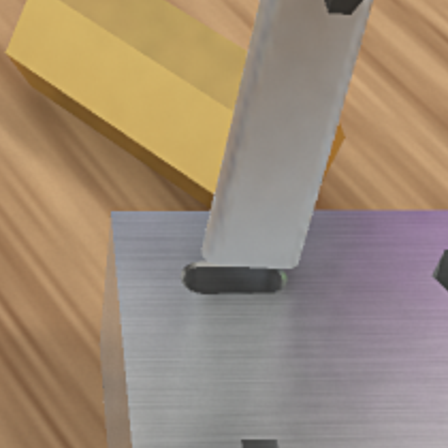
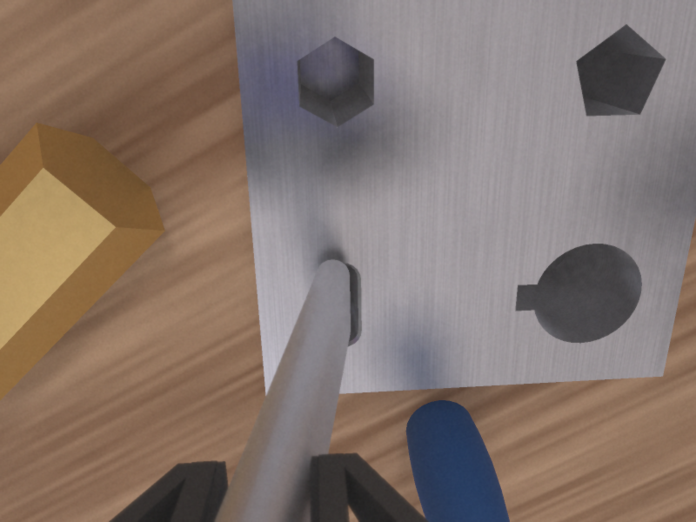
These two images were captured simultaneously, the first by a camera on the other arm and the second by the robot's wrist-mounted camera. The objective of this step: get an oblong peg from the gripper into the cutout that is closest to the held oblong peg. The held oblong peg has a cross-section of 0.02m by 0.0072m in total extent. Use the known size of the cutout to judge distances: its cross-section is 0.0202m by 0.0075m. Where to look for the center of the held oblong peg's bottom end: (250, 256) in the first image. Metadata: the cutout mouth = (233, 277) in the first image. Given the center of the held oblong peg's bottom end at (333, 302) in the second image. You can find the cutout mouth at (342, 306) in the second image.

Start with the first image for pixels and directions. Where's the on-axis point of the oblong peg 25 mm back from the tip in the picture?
(276, 154)
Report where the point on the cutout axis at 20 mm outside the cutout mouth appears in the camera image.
(246, 207)
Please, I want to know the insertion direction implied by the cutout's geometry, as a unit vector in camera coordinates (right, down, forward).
[-0.03, 0.65, 0.76]
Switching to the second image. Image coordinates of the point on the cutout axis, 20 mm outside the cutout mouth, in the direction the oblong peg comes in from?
(347, 351)
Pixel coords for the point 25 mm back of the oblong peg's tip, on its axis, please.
(320, 352)
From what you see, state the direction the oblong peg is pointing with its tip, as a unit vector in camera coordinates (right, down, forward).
[0.07, -0.29, 0.95]
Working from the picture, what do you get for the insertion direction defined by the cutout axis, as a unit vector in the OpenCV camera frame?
[-0.07, -0.38, 0.92]
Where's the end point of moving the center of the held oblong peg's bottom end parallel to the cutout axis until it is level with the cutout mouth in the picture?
(333, 294)
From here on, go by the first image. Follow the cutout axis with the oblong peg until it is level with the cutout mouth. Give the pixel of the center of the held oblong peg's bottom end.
(247, 270)
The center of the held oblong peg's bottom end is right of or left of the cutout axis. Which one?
right
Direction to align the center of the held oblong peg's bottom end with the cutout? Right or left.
left
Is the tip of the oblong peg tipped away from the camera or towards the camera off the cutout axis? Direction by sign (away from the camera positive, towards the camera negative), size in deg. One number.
-9
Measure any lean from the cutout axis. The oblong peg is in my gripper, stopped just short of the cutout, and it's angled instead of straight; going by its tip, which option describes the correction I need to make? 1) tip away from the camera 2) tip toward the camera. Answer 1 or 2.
1
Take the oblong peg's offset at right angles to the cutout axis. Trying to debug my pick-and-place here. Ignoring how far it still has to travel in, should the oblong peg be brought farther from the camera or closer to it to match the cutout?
Closer
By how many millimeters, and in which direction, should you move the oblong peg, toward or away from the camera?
2.7 mm toward the camera
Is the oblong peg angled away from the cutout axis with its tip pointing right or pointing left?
left
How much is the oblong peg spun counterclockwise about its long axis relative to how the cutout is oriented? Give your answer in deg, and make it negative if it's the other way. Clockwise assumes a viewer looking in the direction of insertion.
0
